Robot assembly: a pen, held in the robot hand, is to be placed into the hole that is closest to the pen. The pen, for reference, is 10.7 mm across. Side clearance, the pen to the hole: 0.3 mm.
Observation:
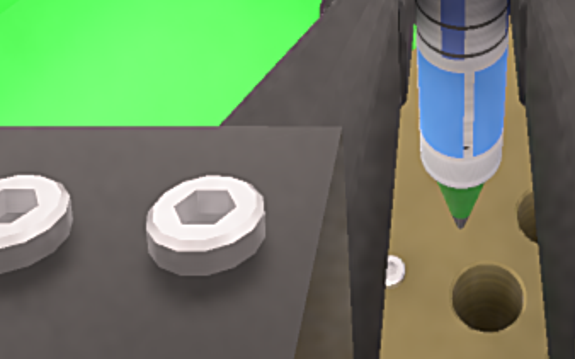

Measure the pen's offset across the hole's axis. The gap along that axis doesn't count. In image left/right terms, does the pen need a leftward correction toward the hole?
No

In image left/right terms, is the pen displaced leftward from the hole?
Yes

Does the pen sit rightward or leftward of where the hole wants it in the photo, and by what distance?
Leftward, 4.2 mm

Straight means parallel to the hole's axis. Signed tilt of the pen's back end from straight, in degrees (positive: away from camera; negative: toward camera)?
-3.4°

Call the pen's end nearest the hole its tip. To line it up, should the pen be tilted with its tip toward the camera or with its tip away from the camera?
Tilt it 3.4° with its tip toward the camera.

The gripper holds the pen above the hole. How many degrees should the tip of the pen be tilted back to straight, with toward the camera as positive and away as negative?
+3.4°
